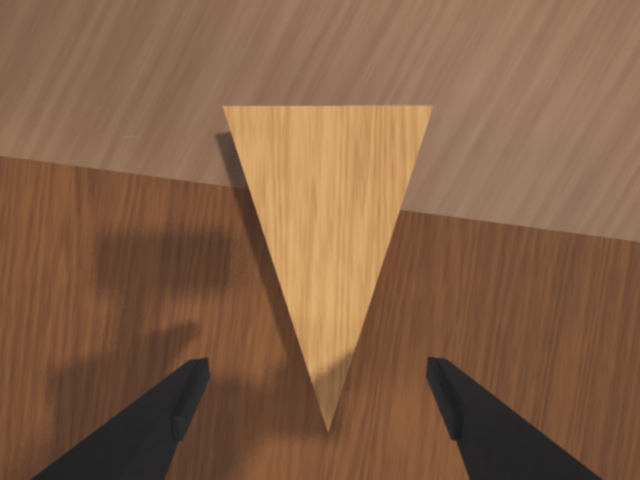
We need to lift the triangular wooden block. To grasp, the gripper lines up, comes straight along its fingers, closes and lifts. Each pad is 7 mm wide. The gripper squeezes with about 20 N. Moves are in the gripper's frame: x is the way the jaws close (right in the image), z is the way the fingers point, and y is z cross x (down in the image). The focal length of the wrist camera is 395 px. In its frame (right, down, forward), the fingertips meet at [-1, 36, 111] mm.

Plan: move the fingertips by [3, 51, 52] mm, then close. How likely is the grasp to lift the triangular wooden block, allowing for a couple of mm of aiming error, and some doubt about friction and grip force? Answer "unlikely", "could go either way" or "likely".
could go either way

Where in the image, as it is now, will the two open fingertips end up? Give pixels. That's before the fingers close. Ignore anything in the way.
[259, 396] and [395, 395]

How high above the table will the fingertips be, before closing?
9 mm

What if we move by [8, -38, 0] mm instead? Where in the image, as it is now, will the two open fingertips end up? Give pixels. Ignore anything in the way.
[229, 238] and [469, 237]

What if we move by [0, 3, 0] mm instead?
[210, 377] and [425, 376]
